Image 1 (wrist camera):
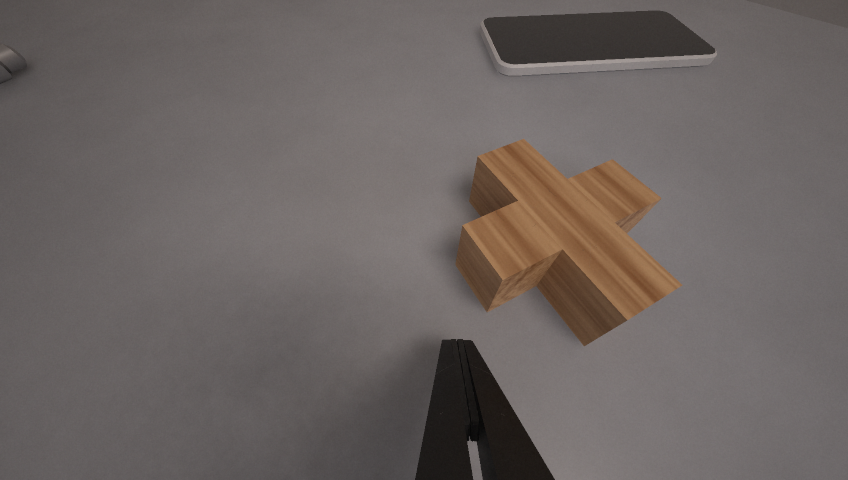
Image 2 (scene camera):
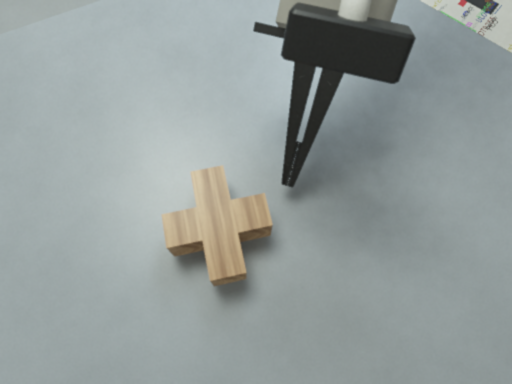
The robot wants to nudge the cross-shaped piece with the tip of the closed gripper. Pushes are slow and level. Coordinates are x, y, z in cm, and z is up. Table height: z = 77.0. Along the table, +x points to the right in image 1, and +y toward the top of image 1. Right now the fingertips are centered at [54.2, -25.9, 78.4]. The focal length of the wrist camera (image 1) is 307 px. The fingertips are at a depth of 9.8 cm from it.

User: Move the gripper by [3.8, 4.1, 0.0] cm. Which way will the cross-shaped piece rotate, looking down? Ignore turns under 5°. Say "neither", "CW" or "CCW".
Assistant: neither
